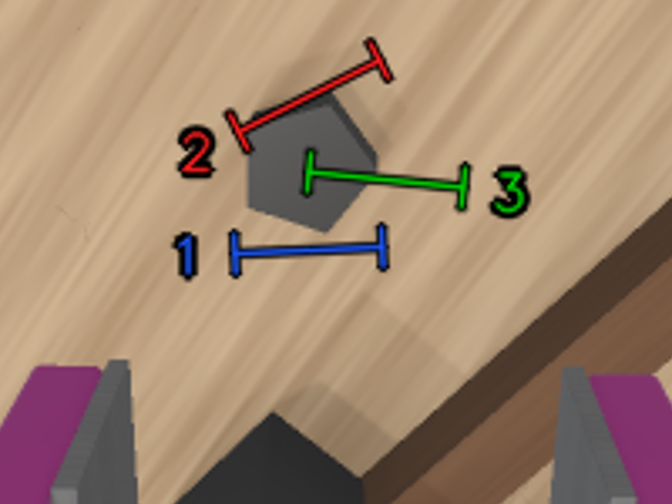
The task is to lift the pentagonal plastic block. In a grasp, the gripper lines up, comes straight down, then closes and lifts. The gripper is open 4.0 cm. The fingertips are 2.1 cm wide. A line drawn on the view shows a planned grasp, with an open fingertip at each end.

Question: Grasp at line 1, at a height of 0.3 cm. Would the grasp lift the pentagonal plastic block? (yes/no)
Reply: no
